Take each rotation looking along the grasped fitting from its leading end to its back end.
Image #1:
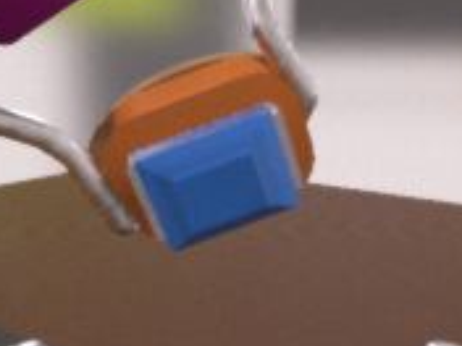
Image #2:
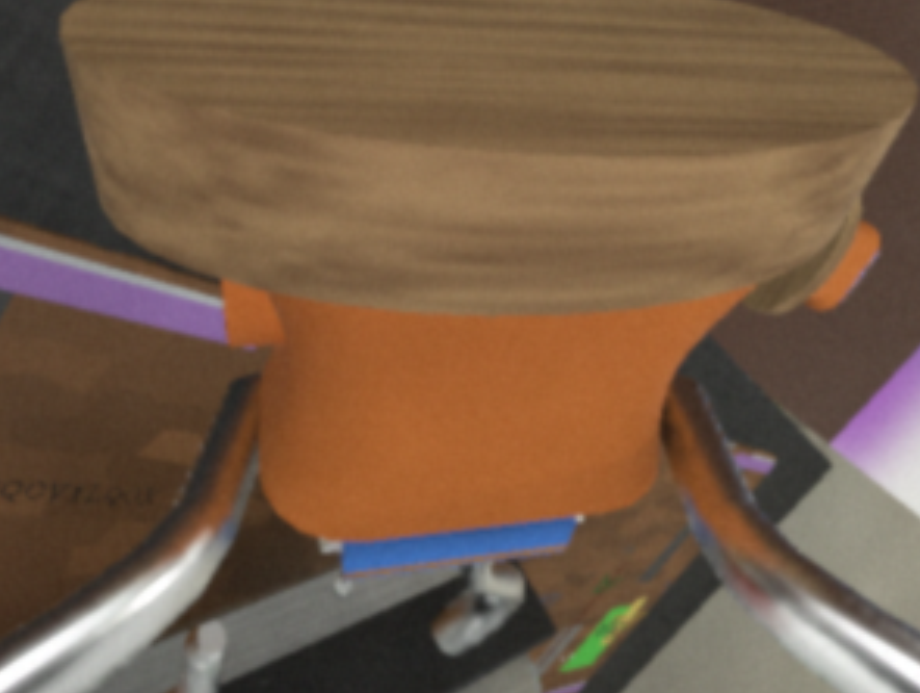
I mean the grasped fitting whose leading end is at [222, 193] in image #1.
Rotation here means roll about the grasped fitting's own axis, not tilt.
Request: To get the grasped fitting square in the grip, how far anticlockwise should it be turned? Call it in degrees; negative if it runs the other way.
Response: 12
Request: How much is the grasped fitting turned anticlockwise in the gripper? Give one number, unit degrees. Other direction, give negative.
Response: -12
